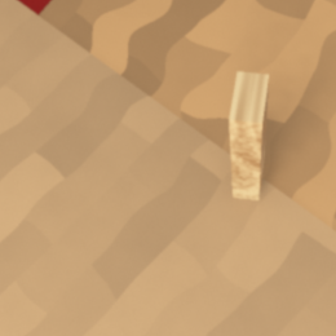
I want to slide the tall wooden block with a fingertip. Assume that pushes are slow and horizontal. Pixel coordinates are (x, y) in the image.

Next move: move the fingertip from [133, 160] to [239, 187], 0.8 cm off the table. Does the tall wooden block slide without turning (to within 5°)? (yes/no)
no
